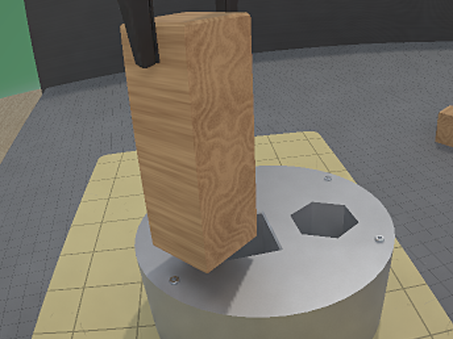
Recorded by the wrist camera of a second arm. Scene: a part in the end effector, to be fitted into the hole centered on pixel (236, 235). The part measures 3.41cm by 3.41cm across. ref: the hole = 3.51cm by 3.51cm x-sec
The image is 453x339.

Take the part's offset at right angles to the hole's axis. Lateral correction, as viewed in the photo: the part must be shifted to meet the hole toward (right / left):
Right
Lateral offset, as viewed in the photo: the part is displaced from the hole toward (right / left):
Left
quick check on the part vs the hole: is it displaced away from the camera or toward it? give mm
toward the camera, 15.6 mm
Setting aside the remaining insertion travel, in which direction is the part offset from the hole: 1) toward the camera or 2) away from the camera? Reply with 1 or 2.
1
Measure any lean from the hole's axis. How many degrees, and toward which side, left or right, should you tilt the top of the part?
2 degrees, left
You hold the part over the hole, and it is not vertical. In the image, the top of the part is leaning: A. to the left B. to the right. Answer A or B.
B
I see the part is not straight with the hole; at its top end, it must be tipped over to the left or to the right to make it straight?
It must be tipped to the left.
